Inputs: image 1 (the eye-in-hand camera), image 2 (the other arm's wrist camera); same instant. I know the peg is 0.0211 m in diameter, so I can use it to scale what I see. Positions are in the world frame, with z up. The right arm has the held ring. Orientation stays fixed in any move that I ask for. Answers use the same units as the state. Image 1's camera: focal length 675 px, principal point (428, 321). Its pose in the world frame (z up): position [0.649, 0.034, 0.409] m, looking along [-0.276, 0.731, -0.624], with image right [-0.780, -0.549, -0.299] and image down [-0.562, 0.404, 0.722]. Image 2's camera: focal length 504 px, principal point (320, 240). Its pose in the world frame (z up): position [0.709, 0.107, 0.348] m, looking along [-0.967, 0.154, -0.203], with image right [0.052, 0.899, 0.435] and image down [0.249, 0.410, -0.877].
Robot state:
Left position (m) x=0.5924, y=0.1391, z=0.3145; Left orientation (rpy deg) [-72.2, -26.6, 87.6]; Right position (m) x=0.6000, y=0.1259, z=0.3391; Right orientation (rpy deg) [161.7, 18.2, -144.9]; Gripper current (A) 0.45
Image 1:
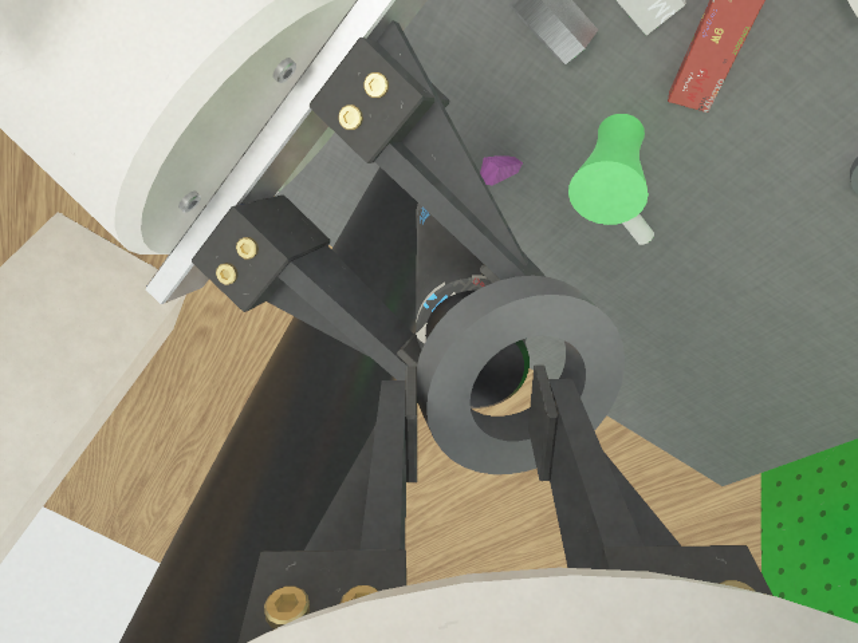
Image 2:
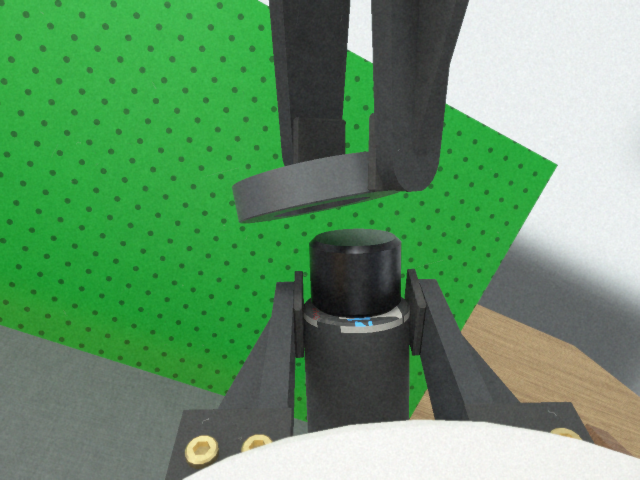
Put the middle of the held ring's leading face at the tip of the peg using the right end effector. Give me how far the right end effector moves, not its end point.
x=0.0017, y=0.0096, z=-0.0027
